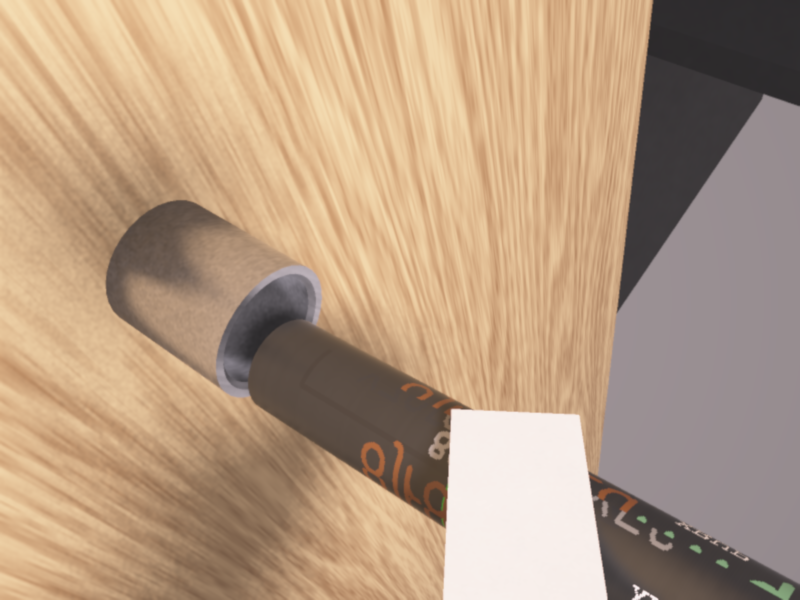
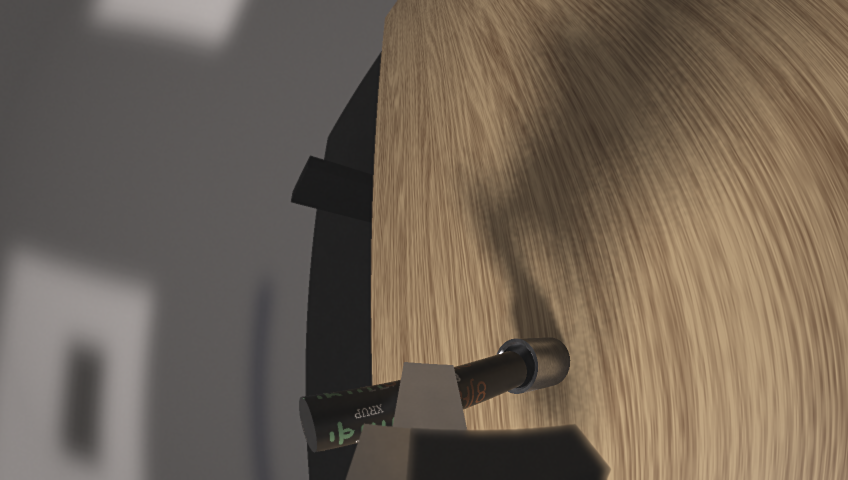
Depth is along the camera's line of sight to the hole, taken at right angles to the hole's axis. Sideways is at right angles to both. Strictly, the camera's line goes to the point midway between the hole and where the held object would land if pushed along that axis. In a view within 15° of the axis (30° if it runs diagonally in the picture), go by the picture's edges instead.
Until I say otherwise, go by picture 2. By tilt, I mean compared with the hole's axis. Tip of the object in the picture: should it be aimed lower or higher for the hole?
lower

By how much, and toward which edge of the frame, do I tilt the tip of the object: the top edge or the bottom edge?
9° toward the bottom edge

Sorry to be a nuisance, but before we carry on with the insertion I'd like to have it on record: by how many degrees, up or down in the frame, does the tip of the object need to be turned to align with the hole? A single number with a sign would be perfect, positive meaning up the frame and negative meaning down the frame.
-9°

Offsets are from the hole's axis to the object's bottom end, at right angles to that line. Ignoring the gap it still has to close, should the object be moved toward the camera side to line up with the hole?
No

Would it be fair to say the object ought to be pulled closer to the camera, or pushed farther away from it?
pushed

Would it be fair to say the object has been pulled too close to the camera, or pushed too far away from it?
pulled

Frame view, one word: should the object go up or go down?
up

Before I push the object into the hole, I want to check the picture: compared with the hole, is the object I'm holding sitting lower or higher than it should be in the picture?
lower

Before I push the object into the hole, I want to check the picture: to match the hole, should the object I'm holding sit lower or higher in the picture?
higher
